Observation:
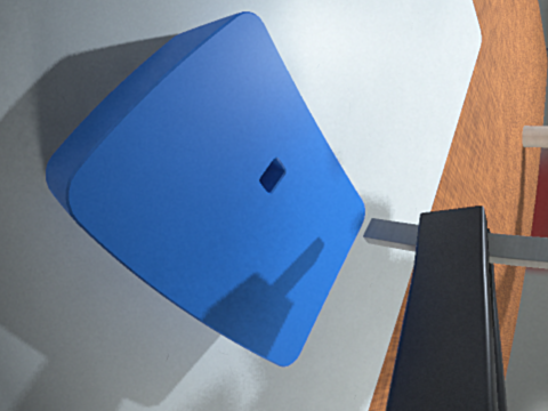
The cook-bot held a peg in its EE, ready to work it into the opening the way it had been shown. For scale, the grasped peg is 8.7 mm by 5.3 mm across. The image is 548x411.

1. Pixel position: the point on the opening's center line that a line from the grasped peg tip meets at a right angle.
[305, 180]
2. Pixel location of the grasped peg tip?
[370, 230]
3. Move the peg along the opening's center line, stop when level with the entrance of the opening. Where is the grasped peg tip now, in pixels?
[340, 224]
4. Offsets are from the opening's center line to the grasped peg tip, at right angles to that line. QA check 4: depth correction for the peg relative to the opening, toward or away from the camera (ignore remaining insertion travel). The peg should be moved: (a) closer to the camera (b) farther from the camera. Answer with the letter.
a
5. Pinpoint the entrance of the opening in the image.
[273, 175]
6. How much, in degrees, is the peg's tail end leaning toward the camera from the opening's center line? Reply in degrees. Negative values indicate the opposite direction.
0
